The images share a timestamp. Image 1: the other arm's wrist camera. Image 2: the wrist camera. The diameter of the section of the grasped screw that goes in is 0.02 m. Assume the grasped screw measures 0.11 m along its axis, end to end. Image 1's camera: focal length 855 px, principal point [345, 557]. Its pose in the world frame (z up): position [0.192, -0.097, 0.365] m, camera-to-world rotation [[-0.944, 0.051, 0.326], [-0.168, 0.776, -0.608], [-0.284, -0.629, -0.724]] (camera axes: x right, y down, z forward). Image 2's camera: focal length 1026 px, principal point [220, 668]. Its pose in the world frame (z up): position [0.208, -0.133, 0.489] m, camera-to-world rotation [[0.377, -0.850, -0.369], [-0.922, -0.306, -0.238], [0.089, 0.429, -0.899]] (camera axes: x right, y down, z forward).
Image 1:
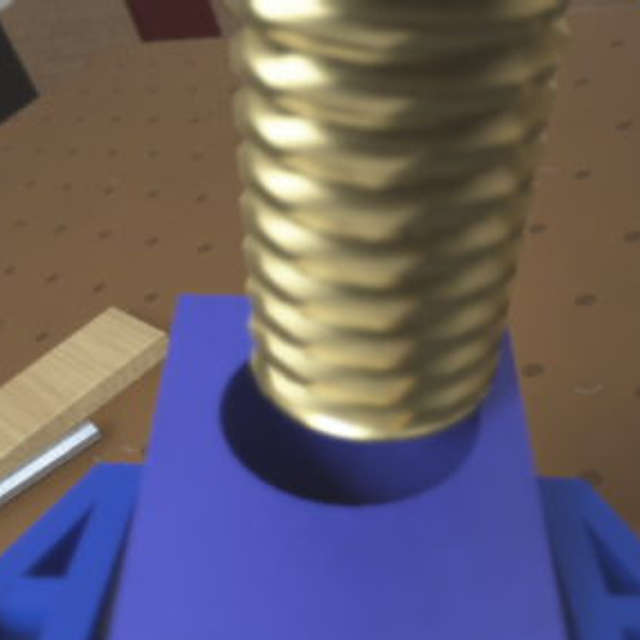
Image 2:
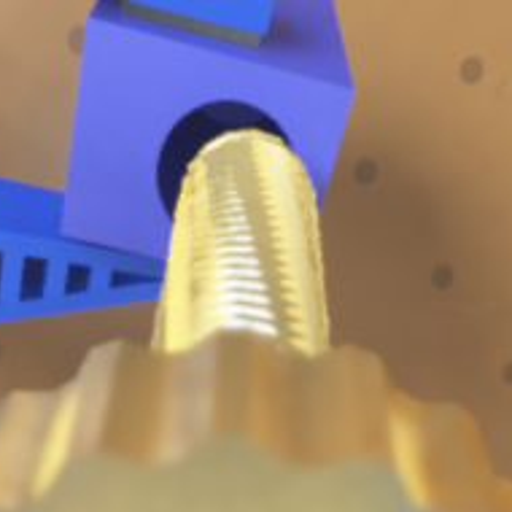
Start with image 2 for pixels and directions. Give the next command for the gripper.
Shift the grasped screw 3.2 mm to the left and 2.5 mm nearer to the camera. Then push it straight in.
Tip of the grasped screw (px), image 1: [374, 363]
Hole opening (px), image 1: [350, 408]
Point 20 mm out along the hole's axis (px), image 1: [361, 164]
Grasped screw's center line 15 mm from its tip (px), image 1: [386, 186]
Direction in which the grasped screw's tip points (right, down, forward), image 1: [-0.03, 0.61, 0.79]
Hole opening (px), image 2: [226, 178]
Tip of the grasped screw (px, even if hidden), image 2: [247, 201]
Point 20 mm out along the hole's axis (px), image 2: [222, 227]
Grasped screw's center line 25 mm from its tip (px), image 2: [244, 267]
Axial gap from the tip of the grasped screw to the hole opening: 1.6 mm
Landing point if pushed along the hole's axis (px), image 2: [247, 197]
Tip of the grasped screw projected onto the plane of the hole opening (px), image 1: [373, 379]
